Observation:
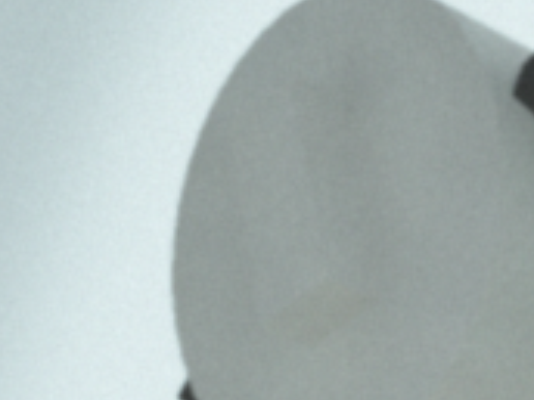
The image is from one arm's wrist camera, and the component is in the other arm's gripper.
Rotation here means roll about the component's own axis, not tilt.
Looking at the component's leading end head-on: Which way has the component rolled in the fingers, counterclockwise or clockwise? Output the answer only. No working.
Clockwise
